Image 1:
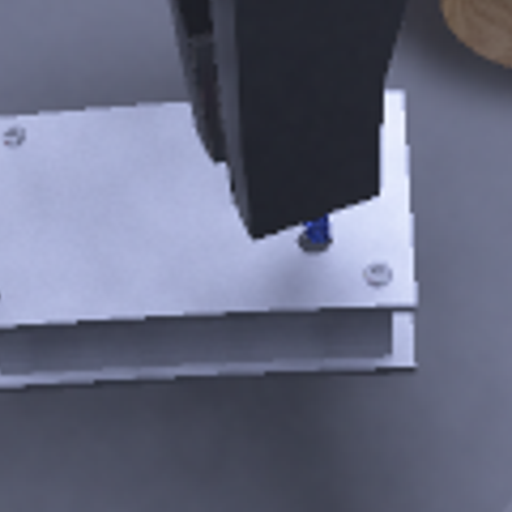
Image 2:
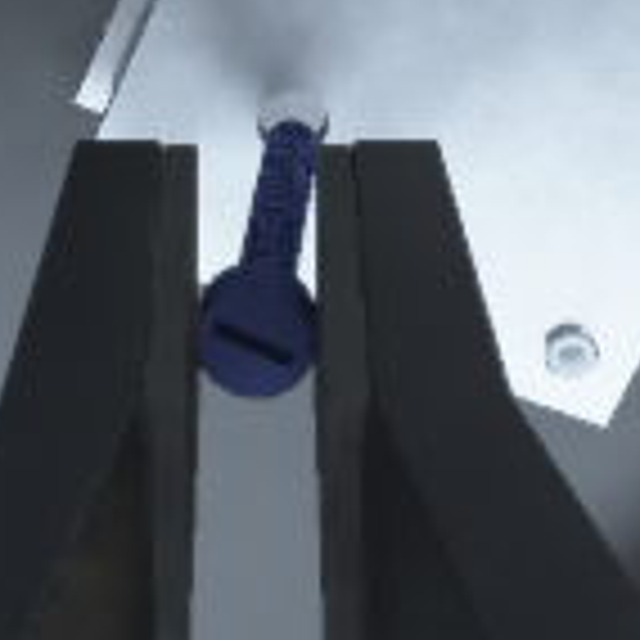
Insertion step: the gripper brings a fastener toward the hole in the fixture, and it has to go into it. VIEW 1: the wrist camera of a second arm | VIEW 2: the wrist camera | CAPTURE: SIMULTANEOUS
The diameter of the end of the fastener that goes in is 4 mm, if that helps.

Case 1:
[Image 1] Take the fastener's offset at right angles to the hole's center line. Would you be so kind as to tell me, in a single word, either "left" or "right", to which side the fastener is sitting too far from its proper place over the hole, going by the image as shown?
right
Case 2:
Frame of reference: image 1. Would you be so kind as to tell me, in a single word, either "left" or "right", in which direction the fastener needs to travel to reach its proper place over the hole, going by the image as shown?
left
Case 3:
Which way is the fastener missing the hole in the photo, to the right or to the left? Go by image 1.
It's missing it to the right.
